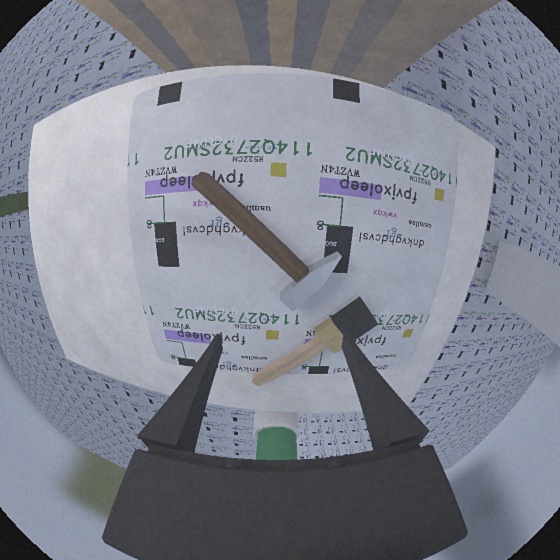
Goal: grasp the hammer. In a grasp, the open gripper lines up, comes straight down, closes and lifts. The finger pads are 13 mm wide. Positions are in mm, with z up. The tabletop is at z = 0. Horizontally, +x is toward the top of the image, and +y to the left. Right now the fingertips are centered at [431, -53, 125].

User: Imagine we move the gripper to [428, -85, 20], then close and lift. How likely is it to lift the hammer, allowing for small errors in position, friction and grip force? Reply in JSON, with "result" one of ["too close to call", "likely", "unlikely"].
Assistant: {"result": "too close to call"}

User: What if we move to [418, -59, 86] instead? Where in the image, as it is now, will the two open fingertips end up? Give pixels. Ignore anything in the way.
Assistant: [241, 325] and [336, 323]

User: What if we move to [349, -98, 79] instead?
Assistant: [286, 378] and [361, 372]
